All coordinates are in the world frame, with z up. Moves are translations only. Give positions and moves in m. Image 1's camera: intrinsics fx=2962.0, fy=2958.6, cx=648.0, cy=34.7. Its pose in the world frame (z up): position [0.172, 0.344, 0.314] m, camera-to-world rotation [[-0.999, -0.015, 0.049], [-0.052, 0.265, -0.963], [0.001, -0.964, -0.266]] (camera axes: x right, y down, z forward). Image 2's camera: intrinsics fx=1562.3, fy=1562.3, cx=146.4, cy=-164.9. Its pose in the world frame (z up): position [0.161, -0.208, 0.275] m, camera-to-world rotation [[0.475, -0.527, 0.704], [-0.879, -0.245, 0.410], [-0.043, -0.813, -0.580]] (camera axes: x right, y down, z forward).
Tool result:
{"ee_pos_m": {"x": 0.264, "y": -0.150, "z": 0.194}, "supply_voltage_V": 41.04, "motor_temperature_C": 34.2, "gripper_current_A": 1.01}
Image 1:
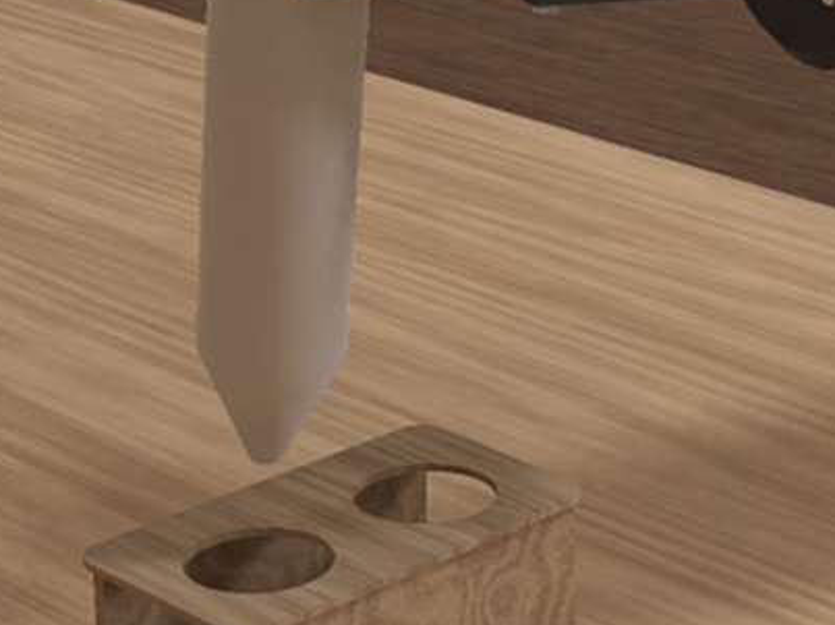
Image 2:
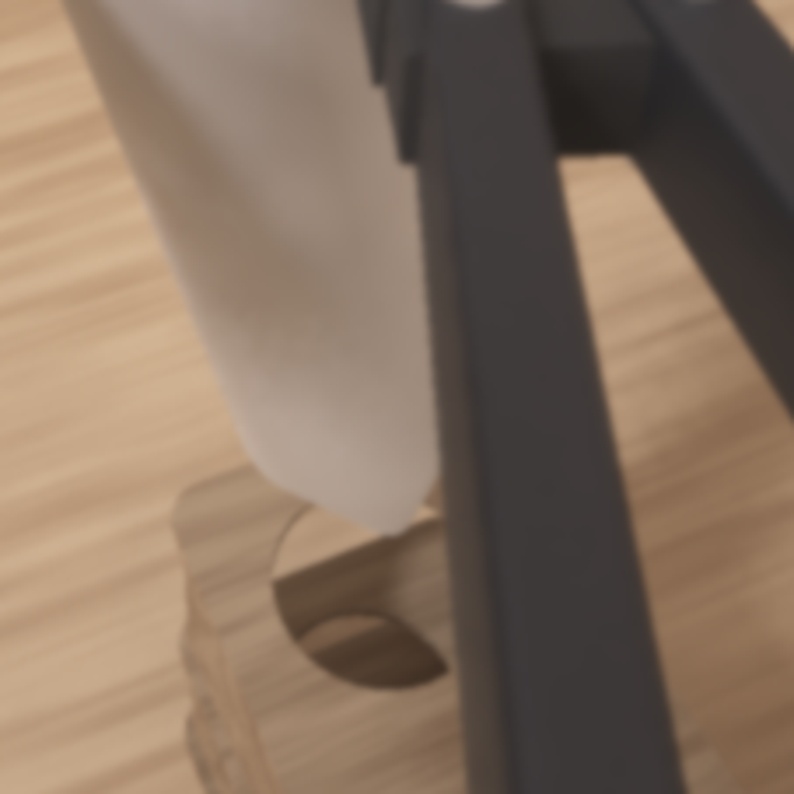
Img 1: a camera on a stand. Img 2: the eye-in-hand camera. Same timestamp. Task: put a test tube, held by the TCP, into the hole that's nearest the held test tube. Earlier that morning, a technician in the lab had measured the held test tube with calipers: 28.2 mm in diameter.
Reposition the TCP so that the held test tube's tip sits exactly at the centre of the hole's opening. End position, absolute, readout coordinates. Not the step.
{"x": 0.266, "y": -0.149, "z": 0.172}
